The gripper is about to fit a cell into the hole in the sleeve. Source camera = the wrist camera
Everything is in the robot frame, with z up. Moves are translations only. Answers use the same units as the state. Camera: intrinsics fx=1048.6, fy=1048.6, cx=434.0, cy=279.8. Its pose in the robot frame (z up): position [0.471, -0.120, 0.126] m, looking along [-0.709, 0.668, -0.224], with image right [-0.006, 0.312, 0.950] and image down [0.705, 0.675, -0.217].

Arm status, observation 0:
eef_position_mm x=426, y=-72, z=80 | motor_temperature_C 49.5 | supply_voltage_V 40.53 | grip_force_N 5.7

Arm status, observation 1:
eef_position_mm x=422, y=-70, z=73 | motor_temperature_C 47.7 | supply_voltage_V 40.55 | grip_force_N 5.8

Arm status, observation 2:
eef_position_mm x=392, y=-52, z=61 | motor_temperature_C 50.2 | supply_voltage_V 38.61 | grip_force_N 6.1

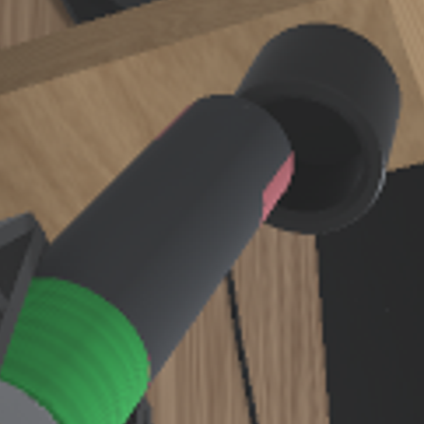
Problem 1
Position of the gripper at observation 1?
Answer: x=422, y=-70, z=73
